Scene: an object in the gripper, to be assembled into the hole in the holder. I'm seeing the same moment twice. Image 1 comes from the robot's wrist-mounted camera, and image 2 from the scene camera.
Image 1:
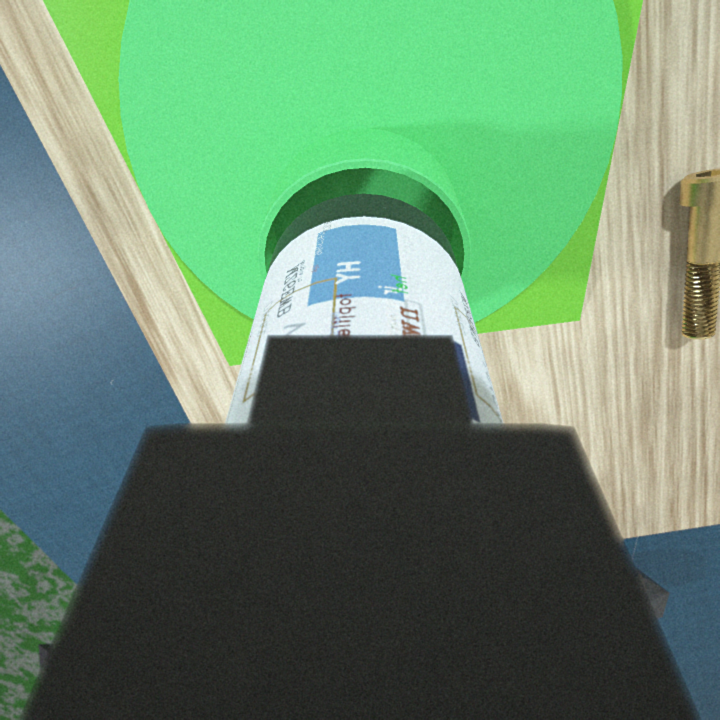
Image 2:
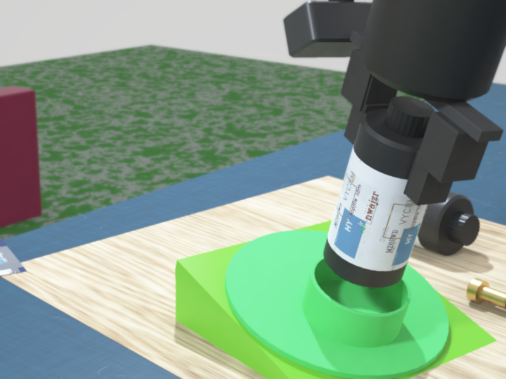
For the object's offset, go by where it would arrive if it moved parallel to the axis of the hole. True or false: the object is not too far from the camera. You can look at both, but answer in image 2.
False
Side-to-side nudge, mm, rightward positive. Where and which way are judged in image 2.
2.3 mm
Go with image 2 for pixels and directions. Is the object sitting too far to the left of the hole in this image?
Yes
